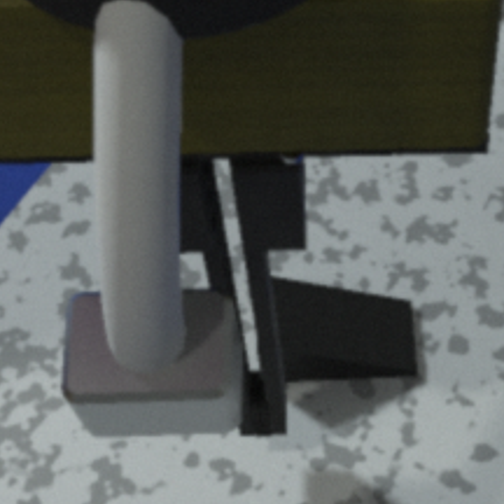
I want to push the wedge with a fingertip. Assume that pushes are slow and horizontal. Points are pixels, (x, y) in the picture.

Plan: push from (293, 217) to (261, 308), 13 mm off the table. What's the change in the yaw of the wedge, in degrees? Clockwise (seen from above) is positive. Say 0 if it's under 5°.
-24
